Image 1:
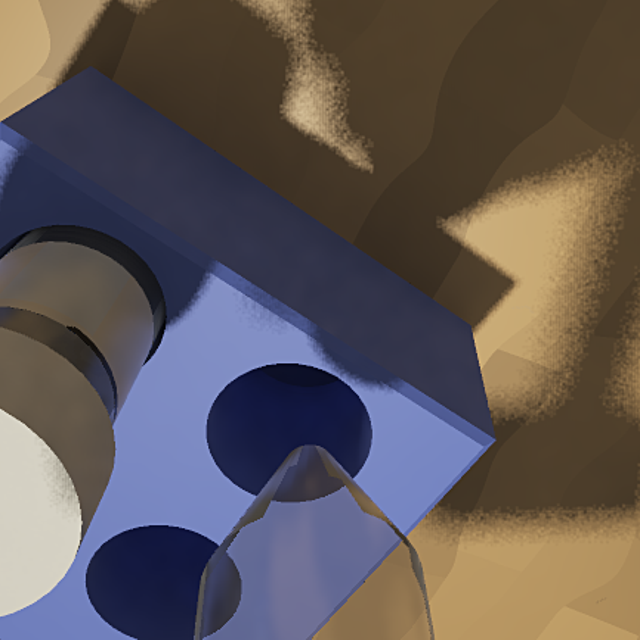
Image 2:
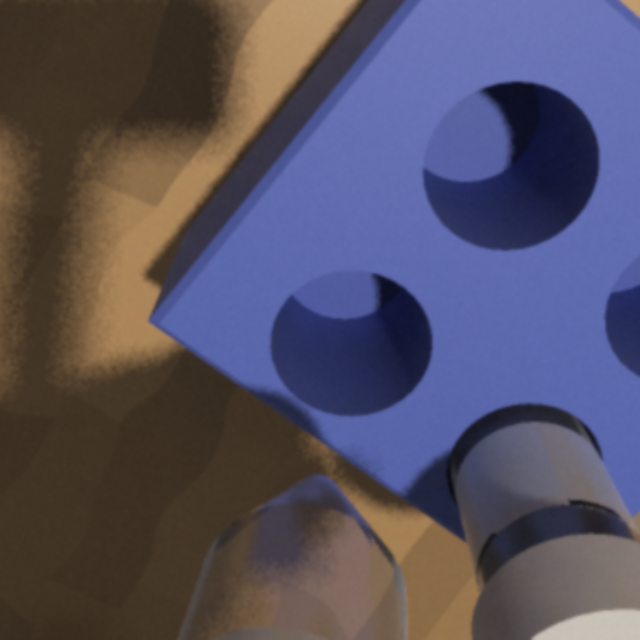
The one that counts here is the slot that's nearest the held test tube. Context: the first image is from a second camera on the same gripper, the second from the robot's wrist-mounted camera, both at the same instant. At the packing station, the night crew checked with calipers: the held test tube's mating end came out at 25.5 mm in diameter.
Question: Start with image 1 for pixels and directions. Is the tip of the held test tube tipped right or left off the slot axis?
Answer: Left

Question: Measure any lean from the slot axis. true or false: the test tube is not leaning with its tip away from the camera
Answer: true

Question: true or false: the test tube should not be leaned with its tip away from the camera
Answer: false

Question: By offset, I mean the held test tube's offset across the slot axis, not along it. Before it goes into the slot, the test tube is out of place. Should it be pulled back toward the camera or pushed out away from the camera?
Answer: Pushed out

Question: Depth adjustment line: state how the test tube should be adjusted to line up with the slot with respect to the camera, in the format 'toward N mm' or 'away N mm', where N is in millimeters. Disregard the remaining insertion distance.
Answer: away 12.4 mm
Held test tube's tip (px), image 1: (309, 463)
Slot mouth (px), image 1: (289, 435)
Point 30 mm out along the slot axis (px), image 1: (270, 556)
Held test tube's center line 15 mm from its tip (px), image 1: (311, 541)
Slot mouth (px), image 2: (351, 345)
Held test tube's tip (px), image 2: (317, 493)
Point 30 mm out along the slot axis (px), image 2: (359, 445)
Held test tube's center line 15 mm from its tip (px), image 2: (308, 556)
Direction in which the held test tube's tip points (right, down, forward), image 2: [0.12, -0.25, 0.96]
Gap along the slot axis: 25.1 mm
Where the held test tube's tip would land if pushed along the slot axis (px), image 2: (317, 405)
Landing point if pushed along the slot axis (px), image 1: (319, 373)
